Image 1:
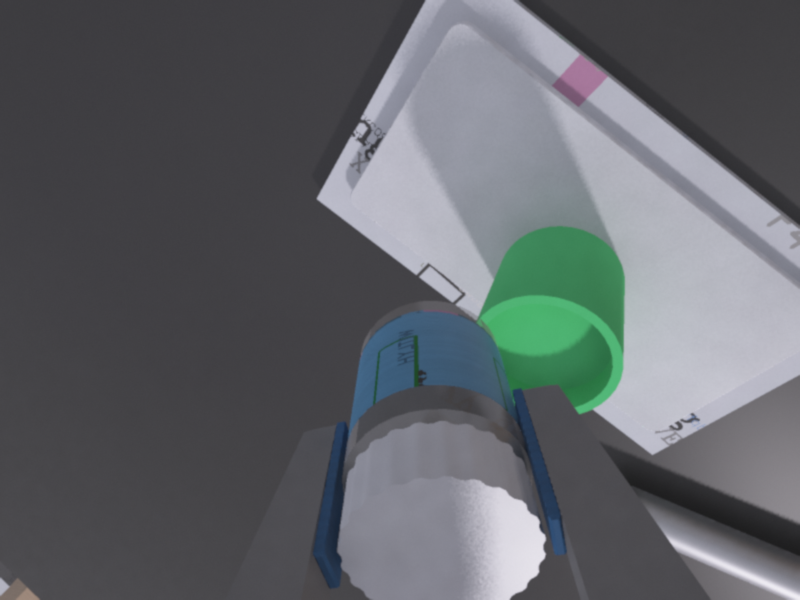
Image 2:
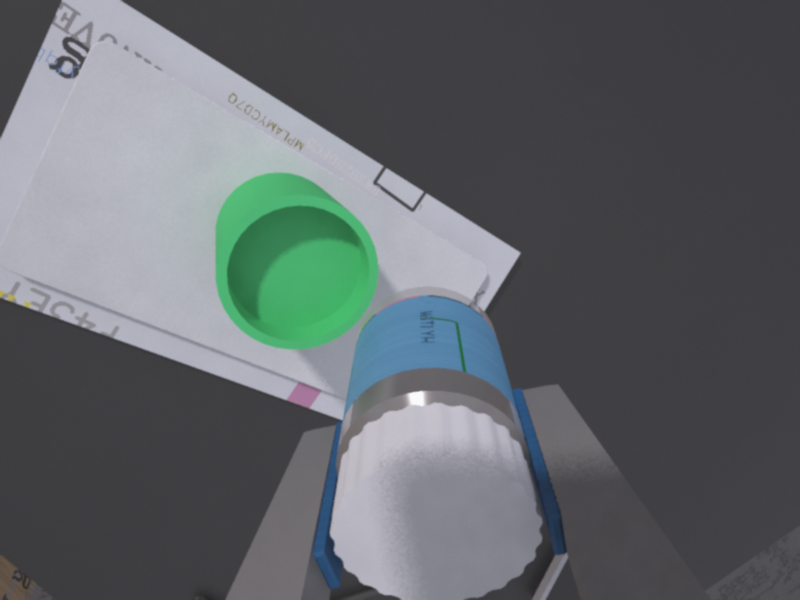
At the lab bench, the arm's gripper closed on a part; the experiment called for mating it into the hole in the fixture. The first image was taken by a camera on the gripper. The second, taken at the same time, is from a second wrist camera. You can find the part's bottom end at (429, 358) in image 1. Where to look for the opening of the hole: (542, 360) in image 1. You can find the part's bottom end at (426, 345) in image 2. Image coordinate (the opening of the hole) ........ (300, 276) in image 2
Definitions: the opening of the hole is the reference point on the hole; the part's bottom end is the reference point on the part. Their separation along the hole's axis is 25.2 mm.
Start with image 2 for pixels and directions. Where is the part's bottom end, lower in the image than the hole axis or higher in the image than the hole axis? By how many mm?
lower, 12.8 mm
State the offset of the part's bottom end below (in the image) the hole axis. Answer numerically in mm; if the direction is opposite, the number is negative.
12.8
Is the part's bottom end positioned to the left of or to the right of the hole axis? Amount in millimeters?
right, 26.2 mm
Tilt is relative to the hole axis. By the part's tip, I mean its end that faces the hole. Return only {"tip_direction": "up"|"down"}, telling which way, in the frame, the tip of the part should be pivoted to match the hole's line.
{"tip_direction": "down"}
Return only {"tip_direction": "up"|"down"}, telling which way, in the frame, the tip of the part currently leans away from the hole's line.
{"tip_direction": "up"}
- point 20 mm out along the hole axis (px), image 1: (531, 406)
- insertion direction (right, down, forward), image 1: [0.34, -0.51, 0.79]
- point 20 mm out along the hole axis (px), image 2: (313, 301)
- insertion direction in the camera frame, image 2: [-0.31, -0.34, 0.89]
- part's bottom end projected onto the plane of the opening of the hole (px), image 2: (395, 309)
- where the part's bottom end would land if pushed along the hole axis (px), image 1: (455, 305)
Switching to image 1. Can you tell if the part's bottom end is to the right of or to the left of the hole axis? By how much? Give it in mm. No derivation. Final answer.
left, 28.0 mm
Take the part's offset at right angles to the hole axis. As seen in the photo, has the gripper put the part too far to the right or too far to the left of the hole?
It has put it too far to the left.
